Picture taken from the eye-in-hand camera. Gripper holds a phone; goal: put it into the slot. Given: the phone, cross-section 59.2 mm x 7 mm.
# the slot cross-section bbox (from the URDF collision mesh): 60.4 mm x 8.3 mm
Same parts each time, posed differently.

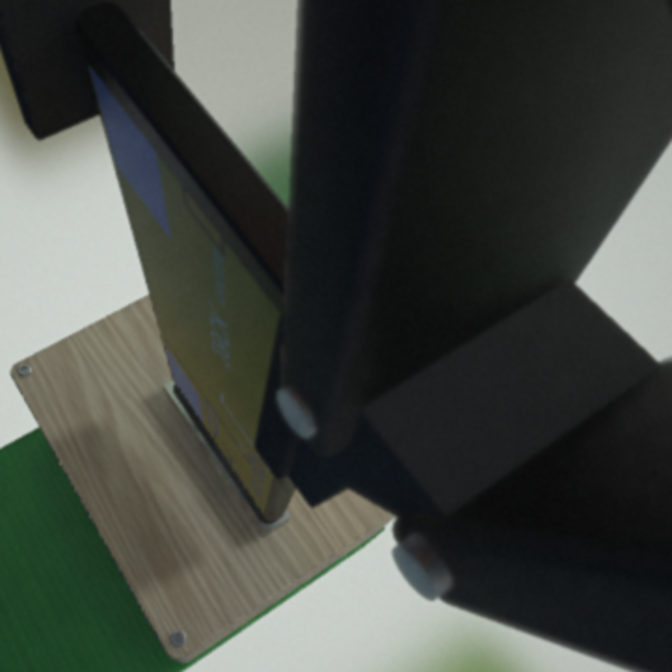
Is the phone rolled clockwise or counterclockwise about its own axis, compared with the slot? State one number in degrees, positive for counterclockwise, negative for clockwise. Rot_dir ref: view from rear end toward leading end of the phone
0.0

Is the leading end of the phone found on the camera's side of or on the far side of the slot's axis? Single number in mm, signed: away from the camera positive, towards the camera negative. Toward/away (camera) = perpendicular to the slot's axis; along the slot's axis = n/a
-2.7

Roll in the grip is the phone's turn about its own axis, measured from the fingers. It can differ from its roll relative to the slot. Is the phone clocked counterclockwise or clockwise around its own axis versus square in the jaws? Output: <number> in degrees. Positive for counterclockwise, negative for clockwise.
-0.1

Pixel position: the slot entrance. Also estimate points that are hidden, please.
[224, 447]

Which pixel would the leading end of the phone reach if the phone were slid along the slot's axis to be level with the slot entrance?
[225, 455]

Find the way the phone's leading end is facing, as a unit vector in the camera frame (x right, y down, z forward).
[0.04, 0.33, 0.94]

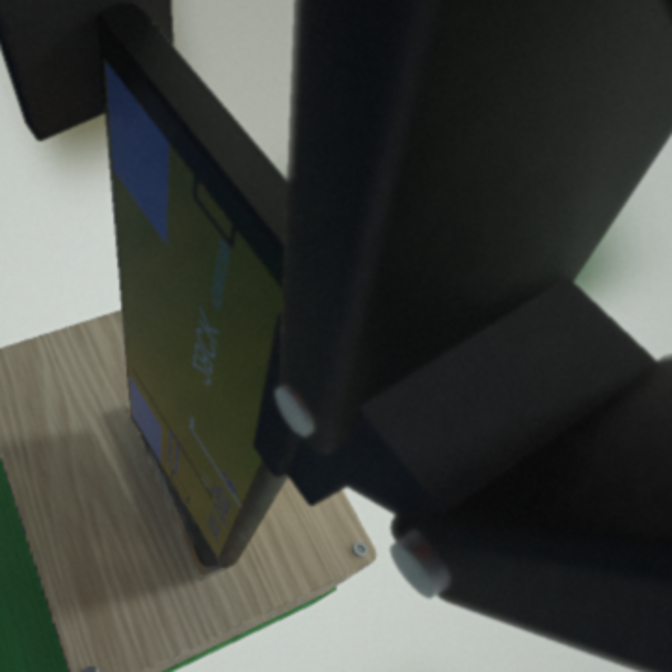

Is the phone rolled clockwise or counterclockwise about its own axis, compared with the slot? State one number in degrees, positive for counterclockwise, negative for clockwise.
+7.2

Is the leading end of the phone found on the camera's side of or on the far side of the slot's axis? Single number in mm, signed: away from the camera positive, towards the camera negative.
-3.6

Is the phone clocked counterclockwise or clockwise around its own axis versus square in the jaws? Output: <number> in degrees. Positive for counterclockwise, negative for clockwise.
-1.2

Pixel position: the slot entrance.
[177, 478]

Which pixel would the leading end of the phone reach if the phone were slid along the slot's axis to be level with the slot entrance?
[181, 489]

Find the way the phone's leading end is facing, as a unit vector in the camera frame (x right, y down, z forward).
[-0.08, 0.44, 0.89]

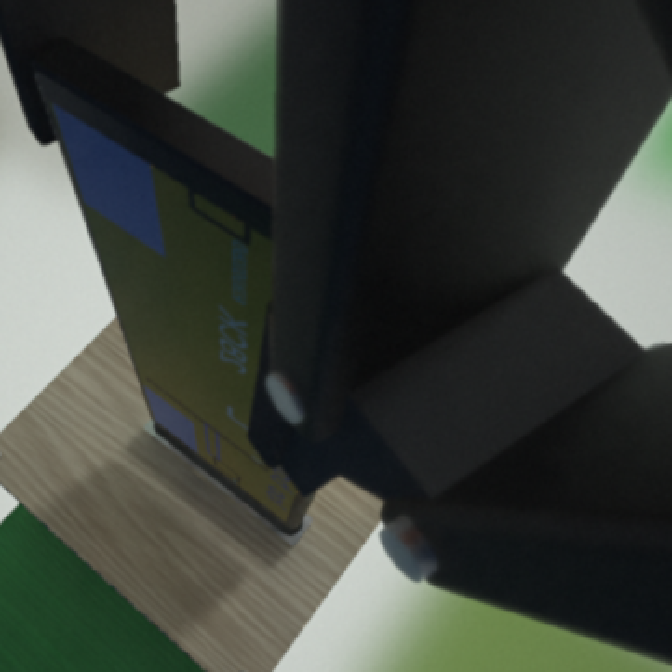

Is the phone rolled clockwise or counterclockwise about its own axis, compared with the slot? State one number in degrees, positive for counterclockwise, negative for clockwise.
0.0

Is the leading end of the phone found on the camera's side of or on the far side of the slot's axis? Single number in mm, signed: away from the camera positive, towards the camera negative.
-0.1

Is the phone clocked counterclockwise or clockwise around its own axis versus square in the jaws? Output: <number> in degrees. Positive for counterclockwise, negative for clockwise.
+18.0

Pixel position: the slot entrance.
[225, 471]

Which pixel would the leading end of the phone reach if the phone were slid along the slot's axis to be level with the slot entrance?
[224, 472]

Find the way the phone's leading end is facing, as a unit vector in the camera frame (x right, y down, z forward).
[0.04, 0.39, 0.92]

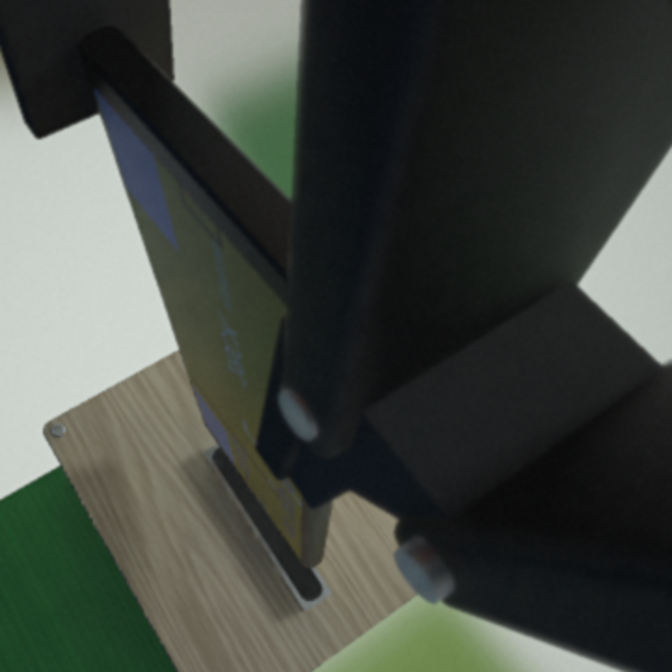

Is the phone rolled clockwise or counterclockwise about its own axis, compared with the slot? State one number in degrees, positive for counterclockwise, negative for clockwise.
0.0

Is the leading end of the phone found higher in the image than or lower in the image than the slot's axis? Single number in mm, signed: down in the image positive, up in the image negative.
-7.4

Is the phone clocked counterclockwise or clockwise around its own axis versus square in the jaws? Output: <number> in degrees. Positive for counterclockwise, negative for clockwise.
0.0

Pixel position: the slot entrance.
[265, 520]

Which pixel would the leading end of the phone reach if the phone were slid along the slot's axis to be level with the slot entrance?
[250, 498]

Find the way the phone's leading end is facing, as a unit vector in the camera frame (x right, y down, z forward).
[0.13, 0.44, 0.89]

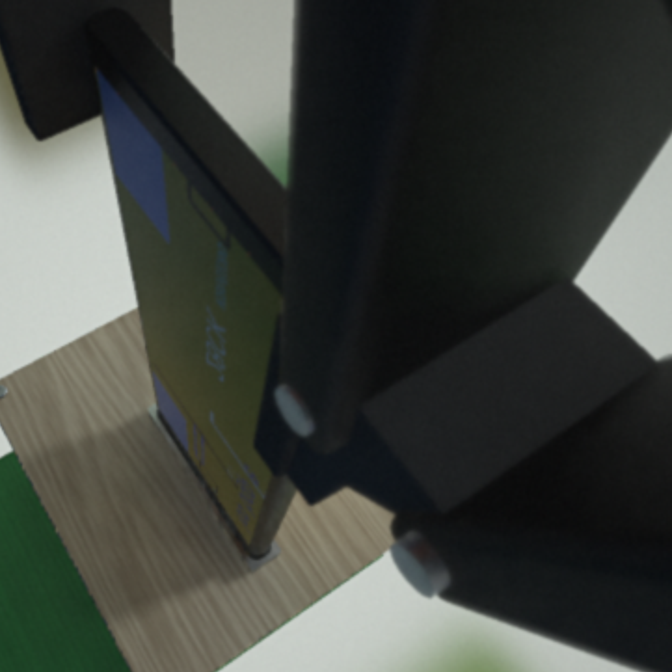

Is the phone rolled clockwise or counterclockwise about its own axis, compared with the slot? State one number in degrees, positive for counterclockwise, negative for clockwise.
0.0

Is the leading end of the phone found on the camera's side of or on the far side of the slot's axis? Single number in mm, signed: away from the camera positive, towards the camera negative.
0.0

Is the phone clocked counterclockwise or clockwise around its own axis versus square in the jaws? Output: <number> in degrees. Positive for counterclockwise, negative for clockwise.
0.0

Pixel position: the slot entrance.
[211, 476]

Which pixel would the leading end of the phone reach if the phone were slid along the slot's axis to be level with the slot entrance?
[211, 476]

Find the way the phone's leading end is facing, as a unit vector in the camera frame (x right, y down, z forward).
[0.00, 0.41, 0.91]

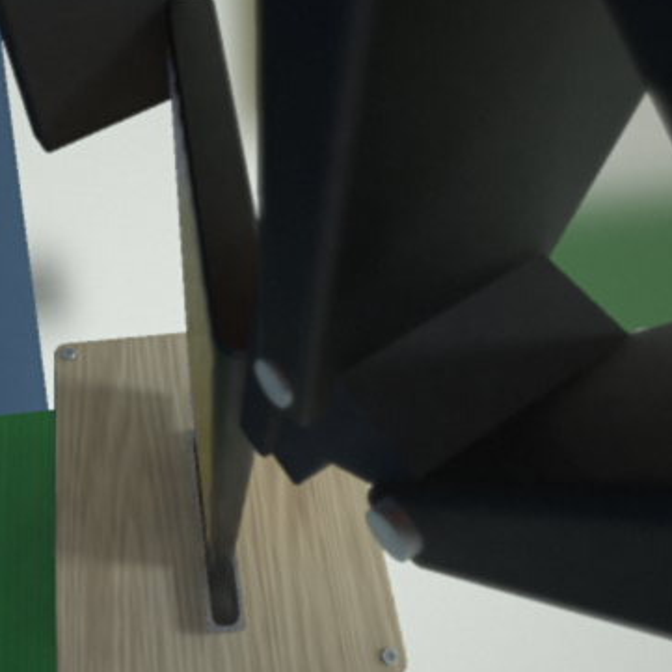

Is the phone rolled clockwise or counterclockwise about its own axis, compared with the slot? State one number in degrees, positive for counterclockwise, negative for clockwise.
+0.6

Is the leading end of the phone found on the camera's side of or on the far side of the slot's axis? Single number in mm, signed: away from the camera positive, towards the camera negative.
+15.6

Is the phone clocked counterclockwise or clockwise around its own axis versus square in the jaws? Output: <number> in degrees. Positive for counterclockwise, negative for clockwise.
-25.5

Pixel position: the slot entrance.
[214, 522]

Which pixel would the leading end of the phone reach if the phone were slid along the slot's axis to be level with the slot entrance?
[210, 473]

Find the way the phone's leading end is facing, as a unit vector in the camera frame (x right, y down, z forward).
[0.00, 0.41, 0.91]

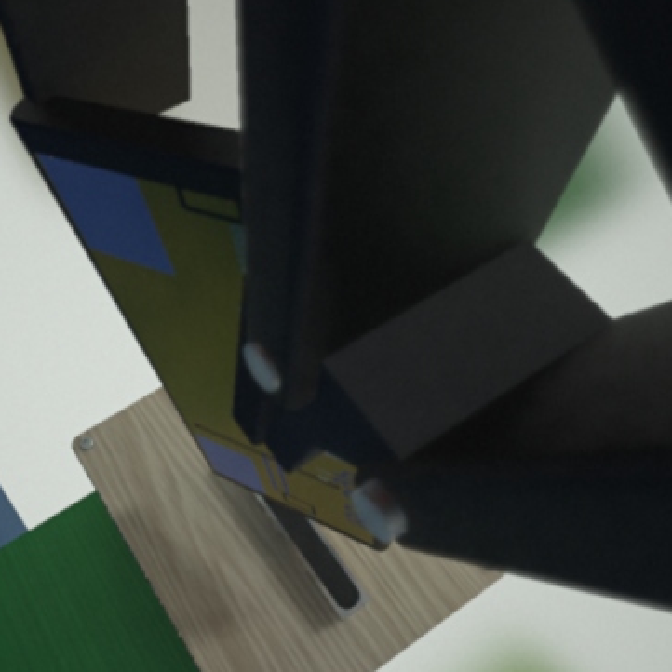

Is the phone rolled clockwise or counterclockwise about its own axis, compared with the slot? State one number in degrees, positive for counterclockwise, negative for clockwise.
+27.5

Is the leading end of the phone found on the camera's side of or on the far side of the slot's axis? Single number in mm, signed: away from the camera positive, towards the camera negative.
+2.0

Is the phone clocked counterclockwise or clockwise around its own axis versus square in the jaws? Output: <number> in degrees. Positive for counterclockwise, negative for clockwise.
+28.3

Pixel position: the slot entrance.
[296, 525]

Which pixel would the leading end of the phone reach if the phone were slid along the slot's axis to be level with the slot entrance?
[291, 517]

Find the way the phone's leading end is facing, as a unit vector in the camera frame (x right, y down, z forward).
[0.22, 0.48, 0.85]

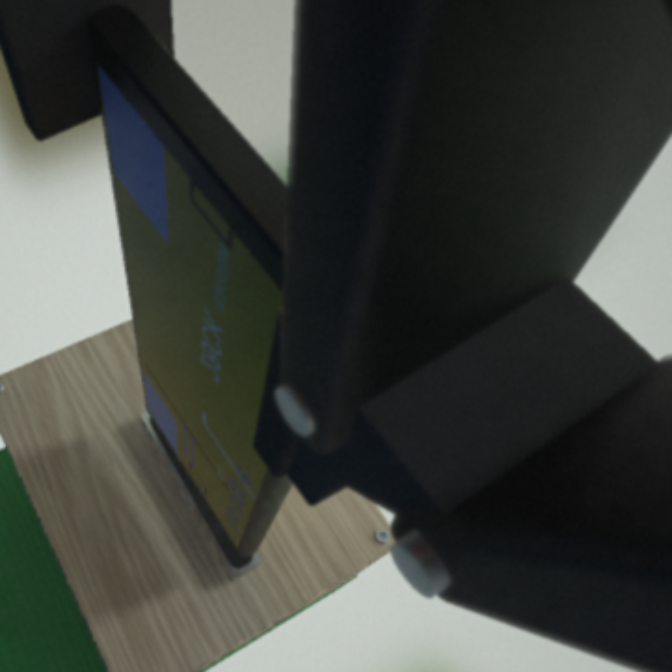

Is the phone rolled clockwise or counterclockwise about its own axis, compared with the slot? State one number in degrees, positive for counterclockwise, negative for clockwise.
+3.0

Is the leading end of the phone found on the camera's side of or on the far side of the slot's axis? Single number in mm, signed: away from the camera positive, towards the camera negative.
-0.2

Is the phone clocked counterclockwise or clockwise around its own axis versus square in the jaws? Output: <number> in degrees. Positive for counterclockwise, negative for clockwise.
0.0

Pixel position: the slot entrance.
[198, 484]

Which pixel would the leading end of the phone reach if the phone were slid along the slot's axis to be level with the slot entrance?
[198, 484]

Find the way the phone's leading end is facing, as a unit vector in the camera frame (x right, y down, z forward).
[-0.03, 0.42, 0.91]
